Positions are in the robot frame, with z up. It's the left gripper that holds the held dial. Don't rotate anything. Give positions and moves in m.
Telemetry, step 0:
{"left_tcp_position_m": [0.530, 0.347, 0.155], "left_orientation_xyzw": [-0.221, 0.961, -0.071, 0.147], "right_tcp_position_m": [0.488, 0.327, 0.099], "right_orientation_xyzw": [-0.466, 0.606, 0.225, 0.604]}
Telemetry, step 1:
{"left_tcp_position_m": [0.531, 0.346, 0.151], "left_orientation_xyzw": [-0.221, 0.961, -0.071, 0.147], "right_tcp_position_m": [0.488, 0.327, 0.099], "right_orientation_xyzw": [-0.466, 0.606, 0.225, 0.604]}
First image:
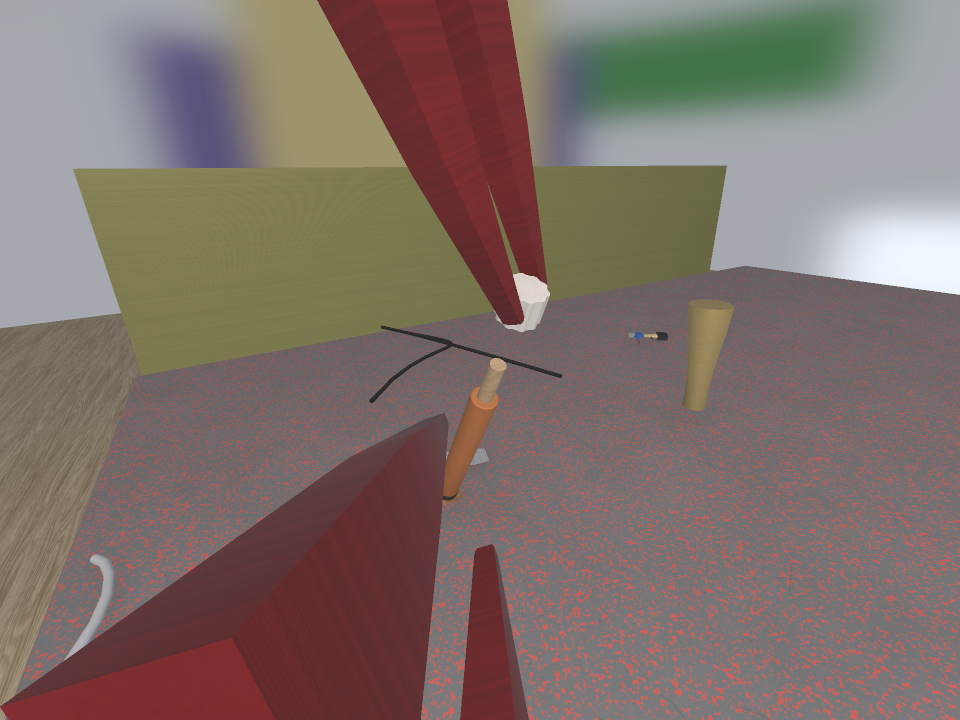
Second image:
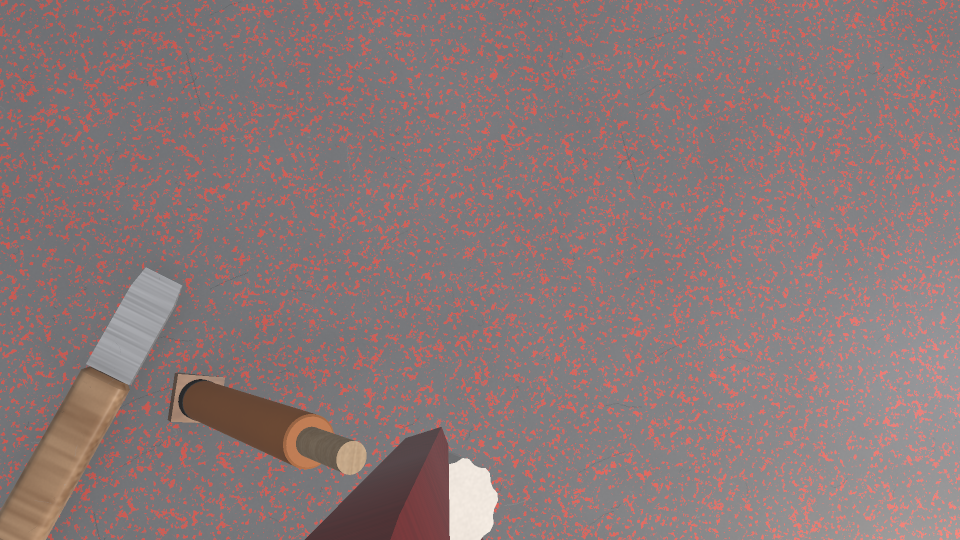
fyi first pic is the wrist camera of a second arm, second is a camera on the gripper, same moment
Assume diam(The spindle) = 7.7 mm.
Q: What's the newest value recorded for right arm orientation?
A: [-0.466, 0.606, 0.225, 0.604]
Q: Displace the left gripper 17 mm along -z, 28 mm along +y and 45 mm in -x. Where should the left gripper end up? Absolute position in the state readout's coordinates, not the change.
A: [0.486, 0.374, 0.134]
